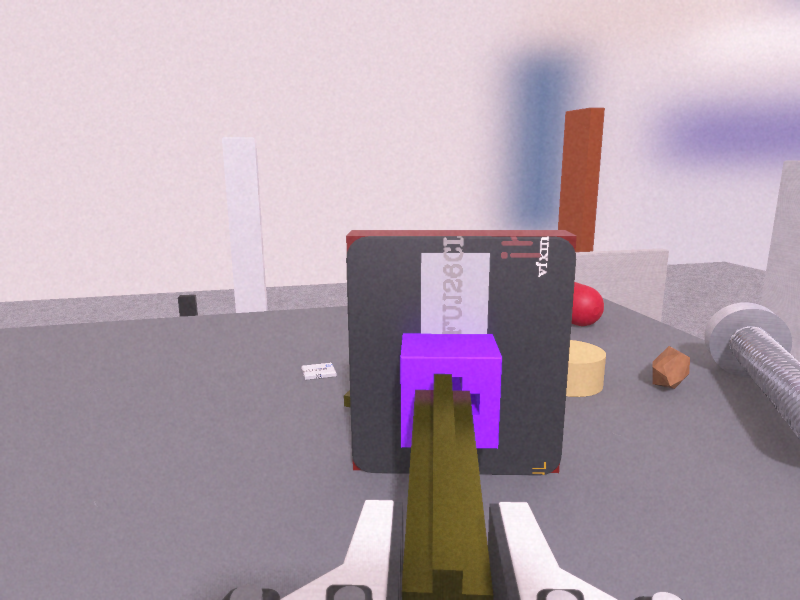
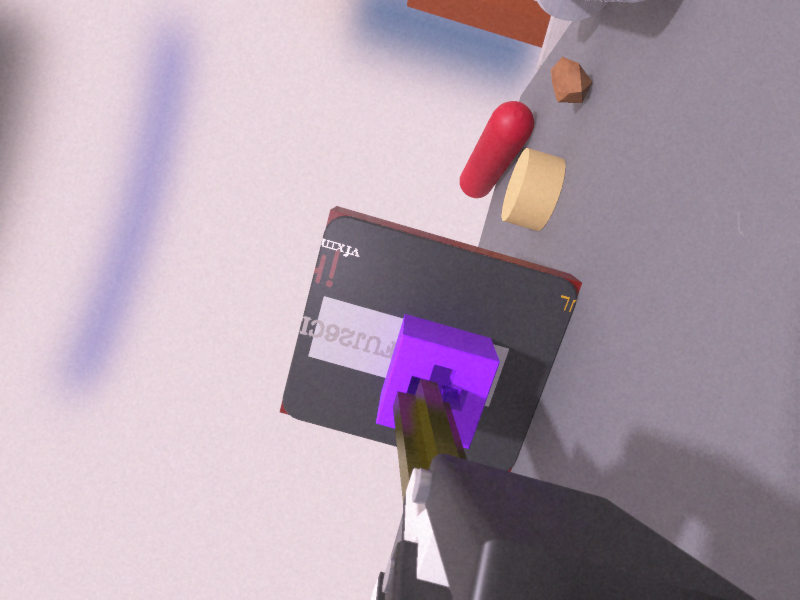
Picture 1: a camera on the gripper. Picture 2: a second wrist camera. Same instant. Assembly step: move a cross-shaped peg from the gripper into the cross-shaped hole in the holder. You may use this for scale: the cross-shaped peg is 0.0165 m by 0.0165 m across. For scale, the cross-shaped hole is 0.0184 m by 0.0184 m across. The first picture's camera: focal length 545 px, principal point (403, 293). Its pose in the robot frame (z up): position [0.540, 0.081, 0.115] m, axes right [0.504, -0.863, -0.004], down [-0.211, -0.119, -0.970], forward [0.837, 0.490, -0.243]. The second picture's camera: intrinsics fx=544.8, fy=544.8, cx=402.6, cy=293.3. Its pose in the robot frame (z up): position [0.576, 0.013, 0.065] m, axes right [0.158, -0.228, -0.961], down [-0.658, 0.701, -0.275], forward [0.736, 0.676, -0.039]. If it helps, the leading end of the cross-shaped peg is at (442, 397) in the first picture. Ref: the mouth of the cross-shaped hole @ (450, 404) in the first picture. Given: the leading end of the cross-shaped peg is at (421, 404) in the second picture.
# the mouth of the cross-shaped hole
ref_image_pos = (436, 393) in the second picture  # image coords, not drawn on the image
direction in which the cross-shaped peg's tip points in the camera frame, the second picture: [-0.07, -0.30, 0.95]
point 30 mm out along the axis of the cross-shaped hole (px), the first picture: (456, 454)
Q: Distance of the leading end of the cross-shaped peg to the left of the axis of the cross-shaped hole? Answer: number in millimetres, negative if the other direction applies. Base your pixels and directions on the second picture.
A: 5.0
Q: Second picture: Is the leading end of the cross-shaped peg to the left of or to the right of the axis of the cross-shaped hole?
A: left
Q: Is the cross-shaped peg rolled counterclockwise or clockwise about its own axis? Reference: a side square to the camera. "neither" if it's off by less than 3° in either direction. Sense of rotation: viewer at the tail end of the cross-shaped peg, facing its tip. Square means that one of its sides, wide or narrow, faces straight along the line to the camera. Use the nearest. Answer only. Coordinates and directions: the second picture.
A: clockwise
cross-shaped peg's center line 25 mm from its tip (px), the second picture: (430, 451)
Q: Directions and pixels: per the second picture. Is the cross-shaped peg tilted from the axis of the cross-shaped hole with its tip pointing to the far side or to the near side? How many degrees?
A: near side, 3.5°
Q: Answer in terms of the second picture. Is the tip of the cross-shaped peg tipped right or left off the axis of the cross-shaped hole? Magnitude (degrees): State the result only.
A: left, 5.7°
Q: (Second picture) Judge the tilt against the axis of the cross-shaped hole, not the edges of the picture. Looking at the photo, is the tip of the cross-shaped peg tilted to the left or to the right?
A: To the left.
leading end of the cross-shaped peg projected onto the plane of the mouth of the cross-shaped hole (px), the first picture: (441, 391)
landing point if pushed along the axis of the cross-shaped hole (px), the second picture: (421, 397)
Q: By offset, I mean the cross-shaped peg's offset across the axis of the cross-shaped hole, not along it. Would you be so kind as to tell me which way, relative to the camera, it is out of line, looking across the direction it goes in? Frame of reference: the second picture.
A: Away from the camera
